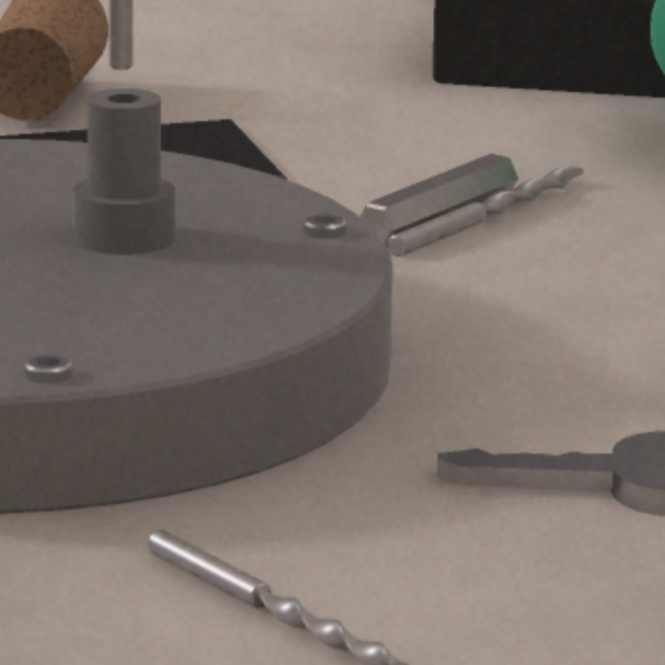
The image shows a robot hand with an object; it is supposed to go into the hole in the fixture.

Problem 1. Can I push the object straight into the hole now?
Yes. It's lined up and straight, so guide it straight in.

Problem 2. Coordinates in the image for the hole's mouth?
(124, 98)

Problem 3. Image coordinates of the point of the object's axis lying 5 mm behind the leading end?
(120, 32)

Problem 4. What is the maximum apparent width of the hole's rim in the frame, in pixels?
33 px

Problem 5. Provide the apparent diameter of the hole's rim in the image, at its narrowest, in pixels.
9 px

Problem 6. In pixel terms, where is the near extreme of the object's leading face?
(120, 70)

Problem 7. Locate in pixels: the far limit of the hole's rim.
(124, 93)

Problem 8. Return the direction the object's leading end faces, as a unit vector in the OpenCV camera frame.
[0.01, 0.93, 0.38]

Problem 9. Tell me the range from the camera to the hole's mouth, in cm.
60.9 cm

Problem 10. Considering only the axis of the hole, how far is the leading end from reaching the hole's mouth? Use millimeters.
4.6 mm

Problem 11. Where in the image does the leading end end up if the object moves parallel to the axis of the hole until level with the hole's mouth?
(120, 99)
